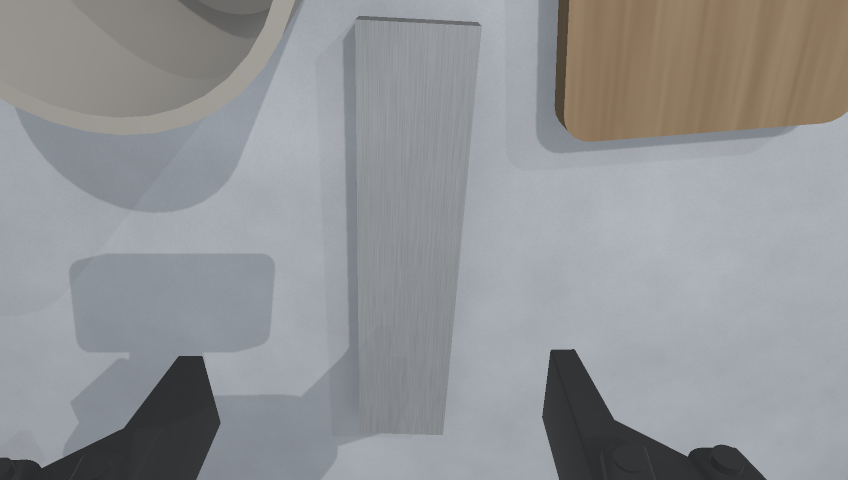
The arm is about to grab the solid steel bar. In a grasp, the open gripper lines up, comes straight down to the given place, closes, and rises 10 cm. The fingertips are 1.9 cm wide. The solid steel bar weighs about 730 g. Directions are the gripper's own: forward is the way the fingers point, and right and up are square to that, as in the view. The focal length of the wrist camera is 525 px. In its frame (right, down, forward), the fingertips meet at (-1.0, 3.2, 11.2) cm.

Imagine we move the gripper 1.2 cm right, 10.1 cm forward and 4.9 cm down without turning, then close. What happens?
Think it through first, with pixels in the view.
Open fingertips: (345, 305) and (512, 302)
Their height above the table: 0.7 cm
Way in: clear.
The fingers overlap it by 0.6 cm from their tips.
Width at the pads: 4.0 cm
Once gripped, the pads press on it head-on.
Weight: about 730 g
Center of mass: (408, 262), 2.0 cm horizontally from the middle of where it's gripped
The pads can hold that.
Answer: It's held firmly, and lifts cleanly.

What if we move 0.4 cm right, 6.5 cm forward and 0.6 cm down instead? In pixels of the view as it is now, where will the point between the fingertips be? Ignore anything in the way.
(405, 258)

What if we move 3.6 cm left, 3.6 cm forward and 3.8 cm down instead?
(275, 399)

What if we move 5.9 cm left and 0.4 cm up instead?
(96, 378)

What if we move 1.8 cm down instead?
(383, 447)

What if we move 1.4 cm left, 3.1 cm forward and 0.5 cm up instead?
(332, 289)

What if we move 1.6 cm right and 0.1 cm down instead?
(455, 391)
